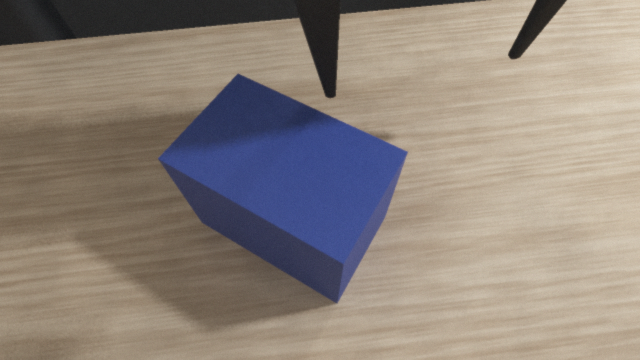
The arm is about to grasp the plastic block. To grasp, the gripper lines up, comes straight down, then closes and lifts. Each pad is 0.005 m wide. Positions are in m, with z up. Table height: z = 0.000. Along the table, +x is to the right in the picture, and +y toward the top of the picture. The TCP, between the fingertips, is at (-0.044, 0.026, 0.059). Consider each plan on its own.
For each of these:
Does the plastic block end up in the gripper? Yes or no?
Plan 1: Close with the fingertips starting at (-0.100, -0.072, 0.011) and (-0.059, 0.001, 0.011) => Yes
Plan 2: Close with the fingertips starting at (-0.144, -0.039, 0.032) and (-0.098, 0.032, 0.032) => Yes
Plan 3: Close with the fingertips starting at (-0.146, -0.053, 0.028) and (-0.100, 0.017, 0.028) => Yes
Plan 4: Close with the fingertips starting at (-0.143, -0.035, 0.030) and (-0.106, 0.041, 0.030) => Yes
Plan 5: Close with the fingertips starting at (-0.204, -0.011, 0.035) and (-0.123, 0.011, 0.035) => No
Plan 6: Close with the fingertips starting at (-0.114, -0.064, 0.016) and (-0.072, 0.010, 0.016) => Yes
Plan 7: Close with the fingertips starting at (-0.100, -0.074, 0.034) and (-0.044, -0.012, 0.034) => No
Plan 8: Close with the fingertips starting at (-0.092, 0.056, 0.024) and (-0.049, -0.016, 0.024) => No
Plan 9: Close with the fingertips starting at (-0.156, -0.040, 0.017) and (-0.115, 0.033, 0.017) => Yes
